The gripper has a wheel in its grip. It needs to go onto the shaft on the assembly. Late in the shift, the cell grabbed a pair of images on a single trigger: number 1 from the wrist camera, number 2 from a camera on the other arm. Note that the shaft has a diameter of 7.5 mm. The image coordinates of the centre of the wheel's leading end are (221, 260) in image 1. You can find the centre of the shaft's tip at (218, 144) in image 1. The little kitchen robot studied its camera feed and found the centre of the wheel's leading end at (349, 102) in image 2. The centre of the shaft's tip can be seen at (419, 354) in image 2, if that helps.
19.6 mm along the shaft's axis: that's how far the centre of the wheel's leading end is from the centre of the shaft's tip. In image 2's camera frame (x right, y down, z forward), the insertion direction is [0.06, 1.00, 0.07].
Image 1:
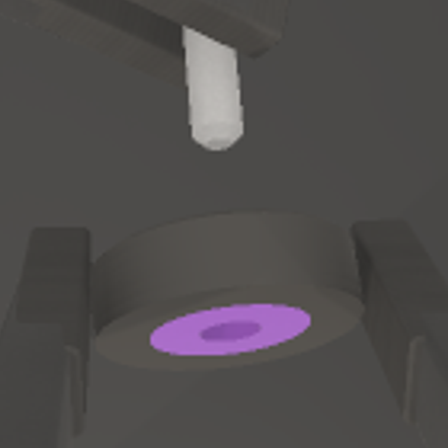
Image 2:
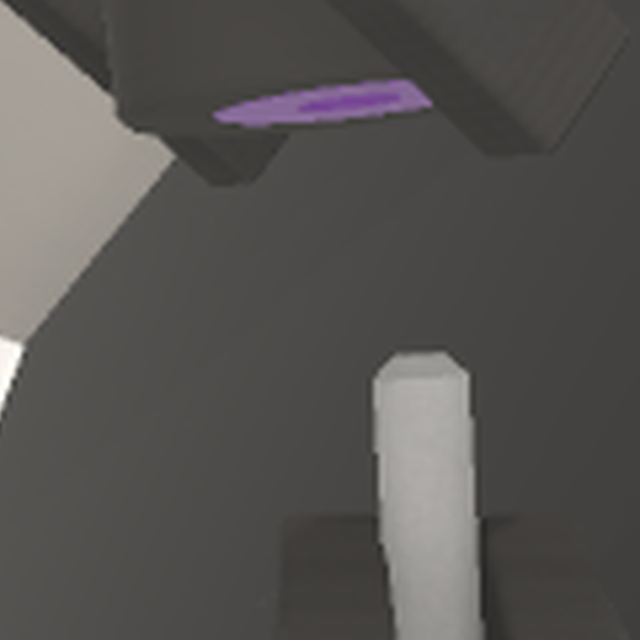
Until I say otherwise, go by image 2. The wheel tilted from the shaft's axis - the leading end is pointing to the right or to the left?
right
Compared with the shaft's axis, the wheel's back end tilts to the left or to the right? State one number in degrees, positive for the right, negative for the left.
-3.1
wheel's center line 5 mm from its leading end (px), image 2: (342, 38)
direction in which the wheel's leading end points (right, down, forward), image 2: [0.11, 0.99, 0.05]
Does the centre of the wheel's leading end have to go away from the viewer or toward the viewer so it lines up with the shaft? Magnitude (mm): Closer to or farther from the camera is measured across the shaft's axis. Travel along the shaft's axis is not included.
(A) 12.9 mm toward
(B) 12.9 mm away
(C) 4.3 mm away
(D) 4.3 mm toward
C
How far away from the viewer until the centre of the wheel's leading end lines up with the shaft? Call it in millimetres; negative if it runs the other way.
+4.3
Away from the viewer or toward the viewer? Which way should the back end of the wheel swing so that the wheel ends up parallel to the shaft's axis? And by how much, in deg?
0.9 deg toward
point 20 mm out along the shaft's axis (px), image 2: (403, 99)
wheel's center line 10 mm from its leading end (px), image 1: (230, 331)
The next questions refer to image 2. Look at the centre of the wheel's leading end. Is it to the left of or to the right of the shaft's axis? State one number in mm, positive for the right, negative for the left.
-4.1
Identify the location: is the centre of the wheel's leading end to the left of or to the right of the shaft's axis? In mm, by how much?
4.1 mm left
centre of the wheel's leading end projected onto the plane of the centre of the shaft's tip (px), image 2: (365, 359)
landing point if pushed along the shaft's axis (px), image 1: (209, 127)
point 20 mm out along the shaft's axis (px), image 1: (230, 275)
